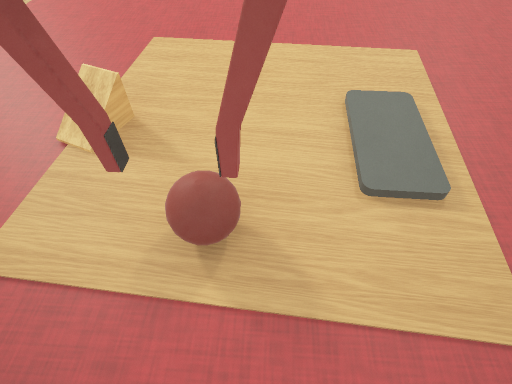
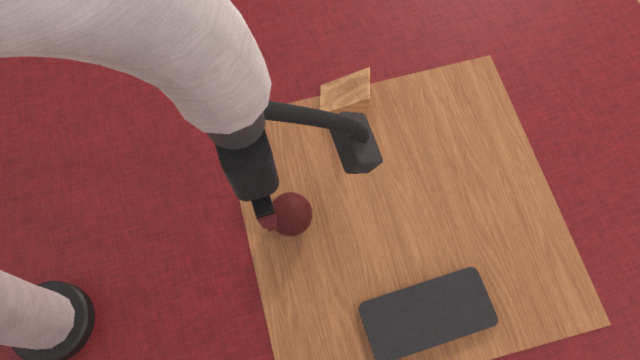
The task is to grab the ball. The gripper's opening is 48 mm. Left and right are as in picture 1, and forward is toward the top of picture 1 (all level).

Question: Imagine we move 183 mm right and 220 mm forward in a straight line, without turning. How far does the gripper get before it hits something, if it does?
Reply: All the way
